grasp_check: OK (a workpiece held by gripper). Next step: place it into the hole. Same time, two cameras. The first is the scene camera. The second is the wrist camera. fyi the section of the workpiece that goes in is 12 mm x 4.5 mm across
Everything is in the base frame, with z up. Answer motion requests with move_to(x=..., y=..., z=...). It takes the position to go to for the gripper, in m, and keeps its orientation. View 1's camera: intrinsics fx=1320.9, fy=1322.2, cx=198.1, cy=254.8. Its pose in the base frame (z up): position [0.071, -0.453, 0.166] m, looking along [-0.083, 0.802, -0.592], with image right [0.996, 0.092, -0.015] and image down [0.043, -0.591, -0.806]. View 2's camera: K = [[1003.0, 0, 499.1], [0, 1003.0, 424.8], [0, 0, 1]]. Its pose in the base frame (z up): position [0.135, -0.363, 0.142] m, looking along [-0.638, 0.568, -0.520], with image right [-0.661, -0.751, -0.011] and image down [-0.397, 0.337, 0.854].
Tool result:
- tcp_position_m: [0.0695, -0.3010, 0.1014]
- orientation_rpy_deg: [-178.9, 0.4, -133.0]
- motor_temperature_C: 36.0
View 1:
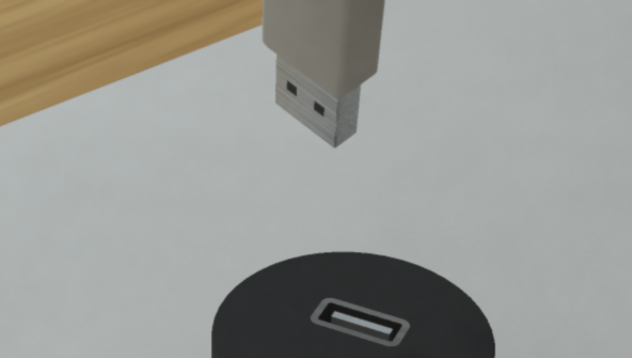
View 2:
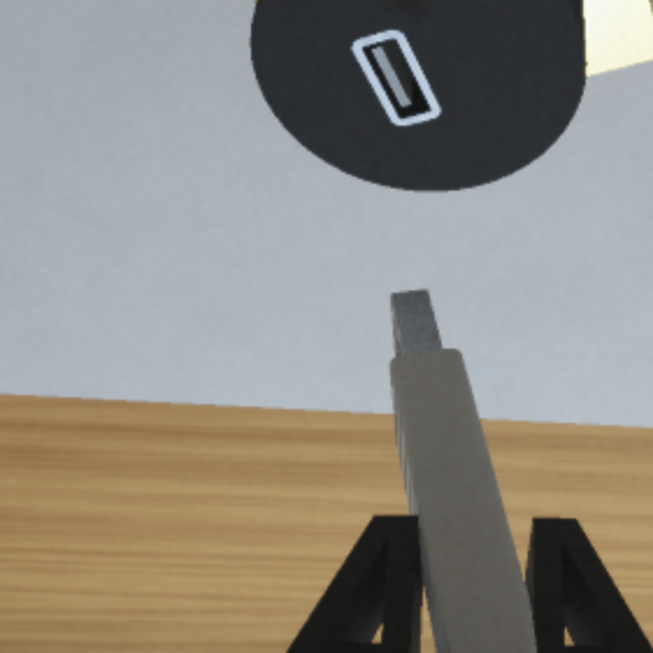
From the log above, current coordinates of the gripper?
[0.0695, -0.3010, 0.1014]
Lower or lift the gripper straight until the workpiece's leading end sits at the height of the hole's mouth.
move_to(x=0.0695, y=-0.3010, z=0.0675)
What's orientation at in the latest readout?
[-178.9, 0.4, -133.0]
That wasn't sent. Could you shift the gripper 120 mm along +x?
move_to(x=0.1895, y=-0.3010, z=0.1014)
